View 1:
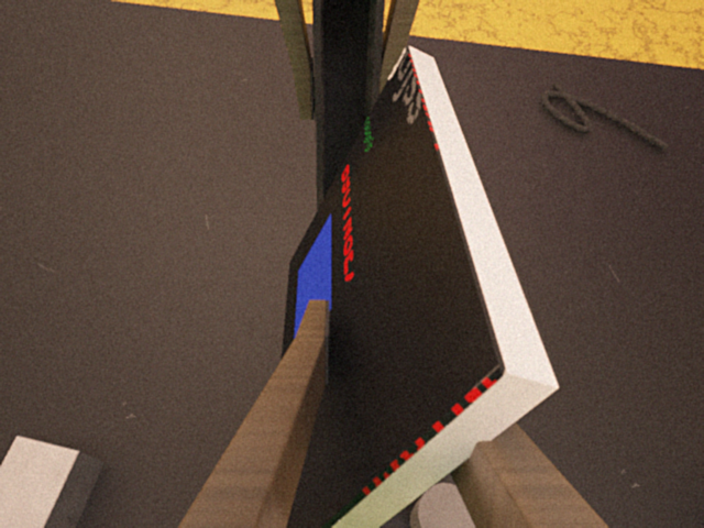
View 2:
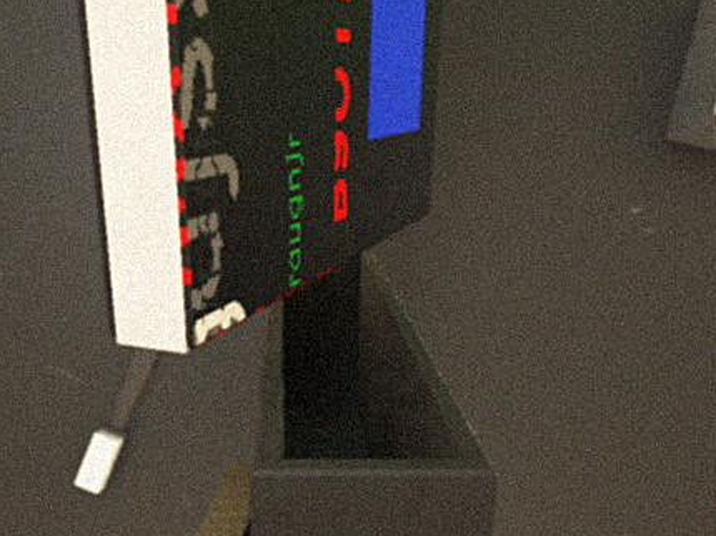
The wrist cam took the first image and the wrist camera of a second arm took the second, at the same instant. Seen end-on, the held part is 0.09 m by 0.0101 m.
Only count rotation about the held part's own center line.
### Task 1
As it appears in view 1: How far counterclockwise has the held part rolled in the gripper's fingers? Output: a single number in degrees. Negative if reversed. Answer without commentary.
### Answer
-24

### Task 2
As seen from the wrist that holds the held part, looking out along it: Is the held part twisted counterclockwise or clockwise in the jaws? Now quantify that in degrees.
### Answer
clockwise, 24°

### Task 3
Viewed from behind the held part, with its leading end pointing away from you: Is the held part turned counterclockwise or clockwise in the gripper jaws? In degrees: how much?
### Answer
clockwise, 24°
